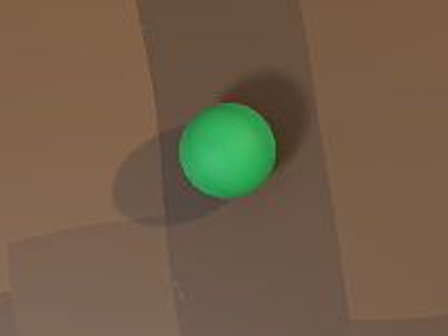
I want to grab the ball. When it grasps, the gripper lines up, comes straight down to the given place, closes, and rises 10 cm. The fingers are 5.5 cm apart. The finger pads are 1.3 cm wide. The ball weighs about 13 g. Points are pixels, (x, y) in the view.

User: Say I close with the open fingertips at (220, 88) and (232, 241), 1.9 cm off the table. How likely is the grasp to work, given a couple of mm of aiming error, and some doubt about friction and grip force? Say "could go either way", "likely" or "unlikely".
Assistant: likely
